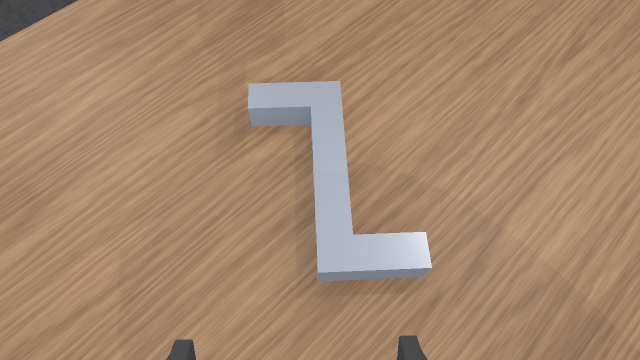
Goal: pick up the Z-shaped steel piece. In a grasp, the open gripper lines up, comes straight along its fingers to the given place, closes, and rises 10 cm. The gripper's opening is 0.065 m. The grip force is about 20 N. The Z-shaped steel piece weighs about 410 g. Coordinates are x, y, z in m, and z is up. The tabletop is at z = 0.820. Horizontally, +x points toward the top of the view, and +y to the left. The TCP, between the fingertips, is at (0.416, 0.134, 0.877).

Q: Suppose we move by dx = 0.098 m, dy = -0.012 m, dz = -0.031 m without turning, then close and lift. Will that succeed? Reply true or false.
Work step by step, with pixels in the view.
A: Open fingertips: (263, 141) and (394, 140)
Their height above the table: 0.026 m
Way in: clear.
Between the pads: nothing. They close 0.007 m to the side of it.
Answer: false

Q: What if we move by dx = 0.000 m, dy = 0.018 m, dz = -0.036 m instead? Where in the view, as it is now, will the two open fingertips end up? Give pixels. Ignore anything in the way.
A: (174, 358) and (337, 355)

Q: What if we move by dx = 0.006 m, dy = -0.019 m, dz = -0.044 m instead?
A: (268, 343) and (421, 341)

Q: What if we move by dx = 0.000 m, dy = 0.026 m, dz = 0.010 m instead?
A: (98, 349) and (316, 345)

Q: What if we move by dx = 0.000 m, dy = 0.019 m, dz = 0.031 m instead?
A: (87, 343) and (344, 338)

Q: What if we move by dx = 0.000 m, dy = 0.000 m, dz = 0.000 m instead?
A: (195, 352) and (397, 348)
